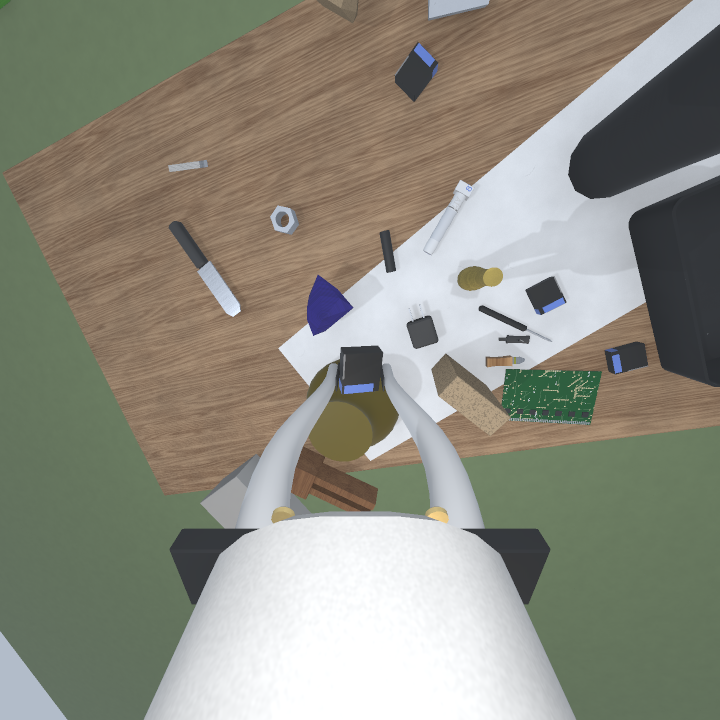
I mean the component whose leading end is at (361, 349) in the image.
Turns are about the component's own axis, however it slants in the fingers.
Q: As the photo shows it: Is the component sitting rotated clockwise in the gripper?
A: no
